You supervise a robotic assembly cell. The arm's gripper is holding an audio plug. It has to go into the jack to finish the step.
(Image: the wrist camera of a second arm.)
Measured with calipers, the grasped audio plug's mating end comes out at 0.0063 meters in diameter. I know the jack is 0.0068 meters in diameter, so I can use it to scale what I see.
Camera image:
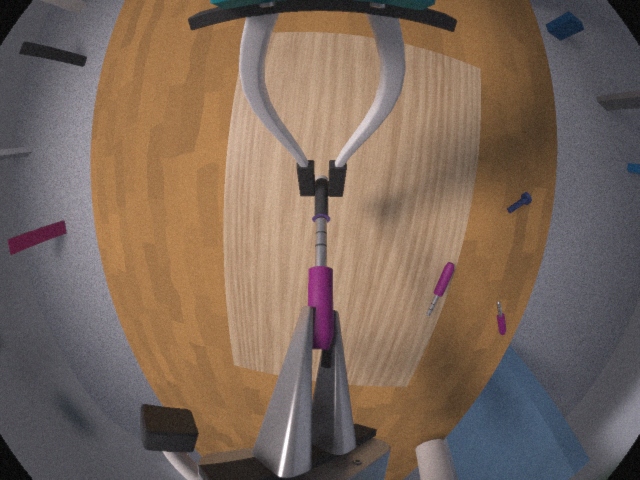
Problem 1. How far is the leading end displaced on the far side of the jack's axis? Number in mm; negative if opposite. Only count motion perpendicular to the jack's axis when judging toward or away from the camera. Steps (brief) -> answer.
Leading end at [321, 219], jack at [321, 219]
Gap along the axis ≈ 9.9 mm
Pushed straight in, it lands at [321, 204]
Its miss has a component of 14.2 px to the near side
Scale that way ≈ 0.86 px/mm
Offset = 14.2 / 0.86 = 16.5 mm
Answer: -16.5
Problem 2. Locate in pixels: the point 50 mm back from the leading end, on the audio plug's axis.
[320, 308]
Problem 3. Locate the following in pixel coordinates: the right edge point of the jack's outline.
[326, 219]
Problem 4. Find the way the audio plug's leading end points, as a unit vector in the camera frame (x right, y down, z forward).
[0.01, -0.90, 0.43]
